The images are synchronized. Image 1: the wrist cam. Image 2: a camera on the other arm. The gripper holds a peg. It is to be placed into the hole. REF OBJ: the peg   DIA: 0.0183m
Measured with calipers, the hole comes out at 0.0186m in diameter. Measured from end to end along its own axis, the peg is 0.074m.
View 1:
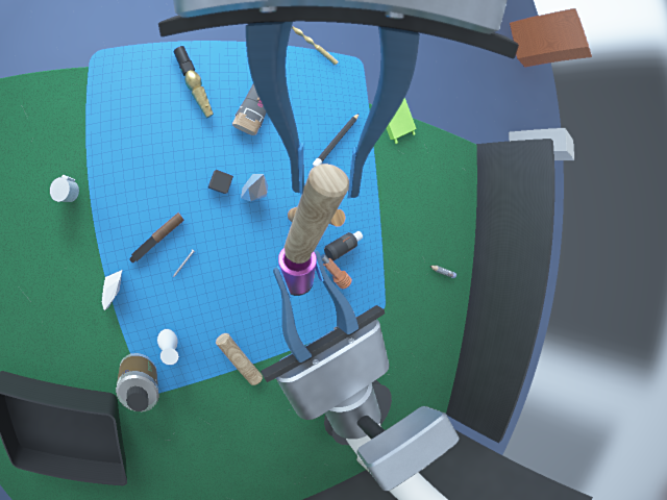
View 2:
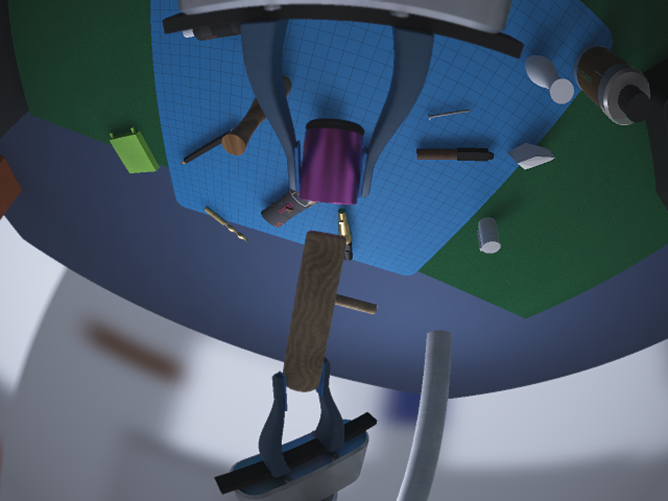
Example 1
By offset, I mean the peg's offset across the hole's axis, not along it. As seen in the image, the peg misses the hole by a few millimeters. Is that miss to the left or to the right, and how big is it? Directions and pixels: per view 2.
To the right, 1 mm
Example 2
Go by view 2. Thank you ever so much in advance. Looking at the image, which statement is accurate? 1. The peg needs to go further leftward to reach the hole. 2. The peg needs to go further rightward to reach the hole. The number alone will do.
1
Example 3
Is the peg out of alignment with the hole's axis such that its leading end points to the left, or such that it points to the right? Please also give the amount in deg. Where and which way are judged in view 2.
right, 5°
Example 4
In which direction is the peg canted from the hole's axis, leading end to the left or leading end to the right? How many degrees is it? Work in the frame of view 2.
right, 5°
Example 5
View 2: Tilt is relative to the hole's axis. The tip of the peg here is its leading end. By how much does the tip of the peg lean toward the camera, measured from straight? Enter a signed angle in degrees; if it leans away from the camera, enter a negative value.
-11°
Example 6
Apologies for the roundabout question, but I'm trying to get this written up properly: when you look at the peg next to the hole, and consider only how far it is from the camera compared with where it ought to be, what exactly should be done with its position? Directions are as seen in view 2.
Move it farther from the camera
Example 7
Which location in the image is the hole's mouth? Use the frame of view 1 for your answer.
(297, 258)
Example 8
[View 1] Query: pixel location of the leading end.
(297, 250)
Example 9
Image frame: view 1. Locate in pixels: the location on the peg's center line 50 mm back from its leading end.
(316, 207)
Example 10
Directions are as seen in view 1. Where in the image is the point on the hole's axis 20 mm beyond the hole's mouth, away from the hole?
(298, 241)
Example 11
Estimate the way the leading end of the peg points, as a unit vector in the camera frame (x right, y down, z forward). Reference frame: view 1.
[-0.29, 0.42, 0.86]
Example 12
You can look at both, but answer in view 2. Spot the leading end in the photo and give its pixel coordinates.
(327, 233)
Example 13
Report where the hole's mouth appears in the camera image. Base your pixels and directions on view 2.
(327, 201)
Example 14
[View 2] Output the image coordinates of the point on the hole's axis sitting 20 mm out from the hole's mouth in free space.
(323, 245)
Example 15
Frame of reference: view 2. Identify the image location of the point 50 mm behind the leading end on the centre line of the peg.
(307, 340)
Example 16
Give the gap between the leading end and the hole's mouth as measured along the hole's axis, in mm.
14 mm
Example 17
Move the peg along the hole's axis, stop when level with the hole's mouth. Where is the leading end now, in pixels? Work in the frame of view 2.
(330, 201)
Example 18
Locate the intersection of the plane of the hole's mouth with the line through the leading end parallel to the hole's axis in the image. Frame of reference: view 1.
(297, 262)
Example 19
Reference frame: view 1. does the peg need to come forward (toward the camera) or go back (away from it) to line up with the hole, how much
back, 3 mm
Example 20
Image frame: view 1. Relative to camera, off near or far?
Near
